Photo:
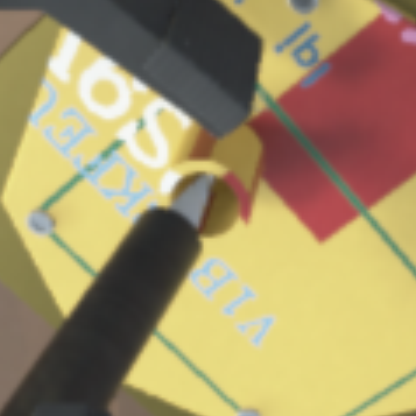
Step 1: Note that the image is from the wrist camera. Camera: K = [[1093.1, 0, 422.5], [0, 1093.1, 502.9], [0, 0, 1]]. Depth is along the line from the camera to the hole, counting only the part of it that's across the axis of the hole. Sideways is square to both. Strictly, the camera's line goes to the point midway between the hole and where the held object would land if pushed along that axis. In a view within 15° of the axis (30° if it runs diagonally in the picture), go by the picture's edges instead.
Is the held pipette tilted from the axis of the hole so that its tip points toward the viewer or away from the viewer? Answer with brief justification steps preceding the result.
Tip at (208, 176)
50 mm back along its center line: (97, 347)
If it were straight, that would be at (156, 323)
The difference has a component of 47.7 px away from the viewer
At about 5.7 px/mm, that's 47.7 / 5.7 = 8.4 mm
Its rear end leans asin(8.4 / 50) = 10° that way, so its tip points toward the viewer
Answer: toward
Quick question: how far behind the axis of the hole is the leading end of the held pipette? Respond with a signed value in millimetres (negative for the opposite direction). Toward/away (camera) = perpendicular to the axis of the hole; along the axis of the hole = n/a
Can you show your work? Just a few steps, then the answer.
Tip at (208, 176), hole at (204, 205)
Gap along the axis ≈ 2.4 mm
Pushed straight in, it lands at (210, 171)
Its miss has a component of 33.6 px toward the viewer
Scale that way ≈ 5.03 px/mm
Offset = 33.6 / 5.03 = 6.7 mm
Answer: -6.7
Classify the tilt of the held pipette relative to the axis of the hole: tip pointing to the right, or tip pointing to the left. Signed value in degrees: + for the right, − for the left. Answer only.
8
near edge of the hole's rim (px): (215, 174)
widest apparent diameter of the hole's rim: 73 px
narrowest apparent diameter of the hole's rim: 62 px
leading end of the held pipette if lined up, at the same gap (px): (202, 210)
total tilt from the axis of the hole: 12°
